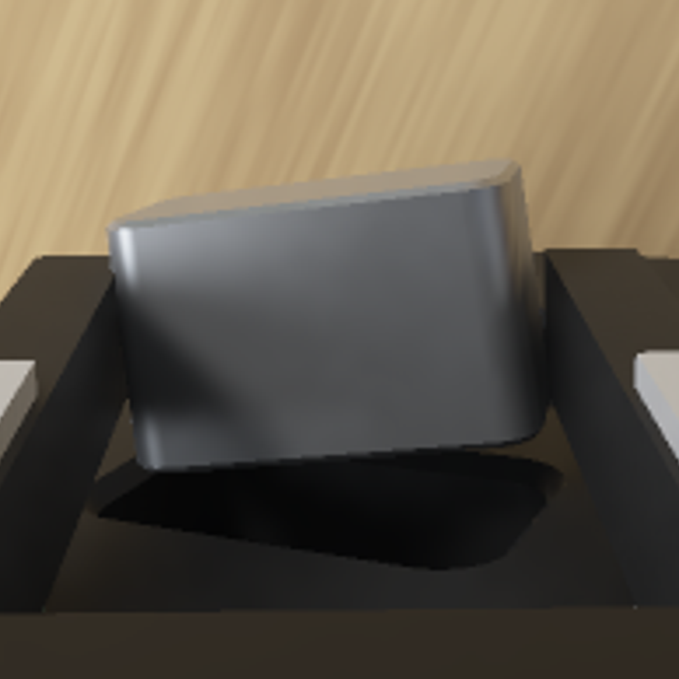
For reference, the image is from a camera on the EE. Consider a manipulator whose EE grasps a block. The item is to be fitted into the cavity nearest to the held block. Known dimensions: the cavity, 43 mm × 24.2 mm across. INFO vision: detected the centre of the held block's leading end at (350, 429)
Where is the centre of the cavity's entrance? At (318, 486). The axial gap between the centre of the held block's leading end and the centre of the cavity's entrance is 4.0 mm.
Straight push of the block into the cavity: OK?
No. Swing the block's back end 4.4° to the right and 4.8° toward the viewer, pivoting on its leading end. Roll it 15.0° clockwise, as seen from its back end. Shift the block 3.6 mm to the left and 5.0 mm toward the viewer. Then slide it straight in.
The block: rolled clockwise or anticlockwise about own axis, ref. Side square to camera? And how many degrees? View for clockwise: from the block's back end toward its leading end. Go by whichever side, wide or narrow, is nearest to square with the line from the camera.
Clockwise, 13.2°
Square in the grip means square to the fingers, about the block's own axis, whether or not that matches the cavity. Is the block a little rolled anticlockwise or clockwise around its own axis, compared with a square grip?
Clockwise
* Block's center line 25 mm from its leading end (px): (317, 194)
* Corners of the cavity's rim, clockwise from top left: (76, 504), (201, 426), (558, 469), (474, 567)
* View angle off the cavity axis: 68.8°
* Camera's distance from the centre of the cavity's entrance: 15.4 cm
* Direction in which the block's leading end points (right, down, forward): [0.14, 0.99, -0.02]
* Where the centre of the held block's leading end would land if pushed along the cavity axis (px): (352, 466)
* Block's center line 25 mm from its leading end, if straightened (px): (336, 194)
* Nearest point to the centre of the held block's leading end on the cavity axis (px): (316, 448)
